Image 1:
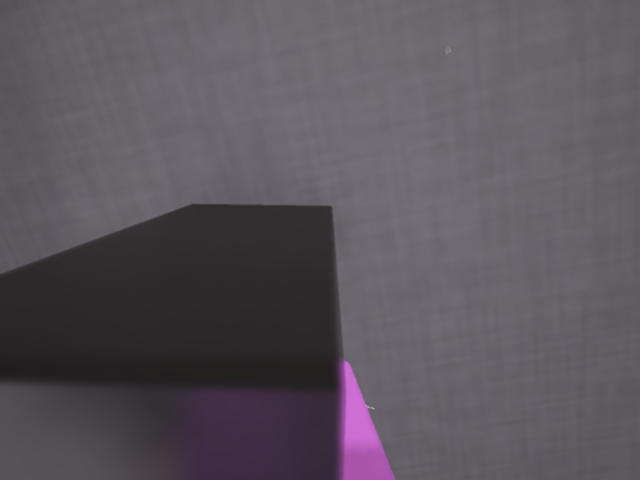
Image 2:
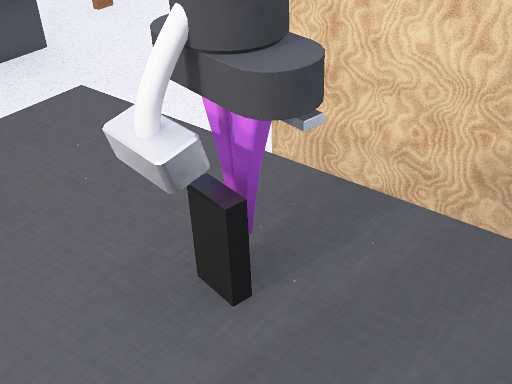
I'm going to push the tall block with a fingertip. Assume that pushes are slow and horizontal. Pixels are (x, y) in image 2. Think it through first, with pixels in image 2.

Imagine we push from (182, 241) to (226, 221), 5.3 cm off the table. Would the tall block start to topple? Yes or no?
Center of mass: (220, 240)
The push is 5.3 cm up, and the edge of the base is 0.8 cm past the center of mass.
Tipping takes table friction over about 0.2, and most tables have more.
Answer: Yes
